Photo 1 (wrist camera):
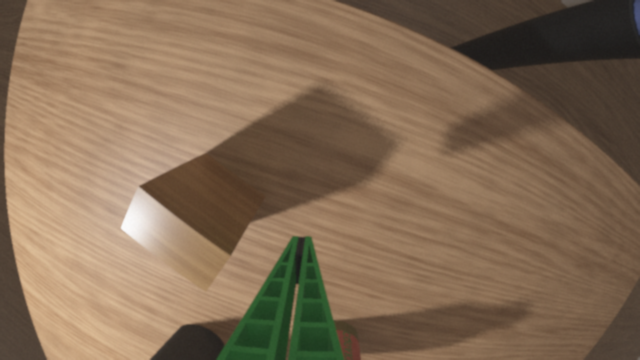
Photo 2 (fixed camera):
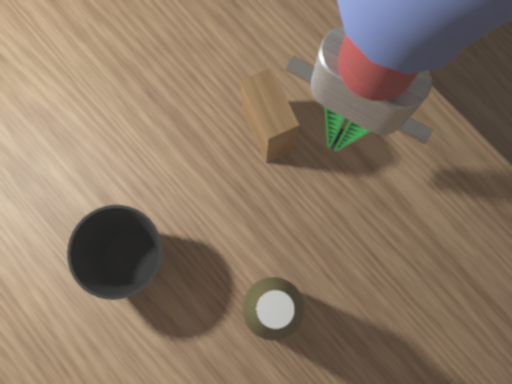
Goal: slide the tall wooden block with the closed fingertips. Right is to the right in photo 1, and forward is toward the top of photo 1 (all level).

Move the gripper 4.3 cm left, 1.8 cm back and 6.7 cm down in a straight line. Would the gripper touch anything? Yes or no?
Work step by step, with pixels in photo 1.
Path of the gripper's tip: (302, 250) to (253, 227)
Height above the table: 9.7 cm to 3.0 cm
After 5.2 cm, a finger hits the tall wooden block at (230, 255).
Answer: Yes
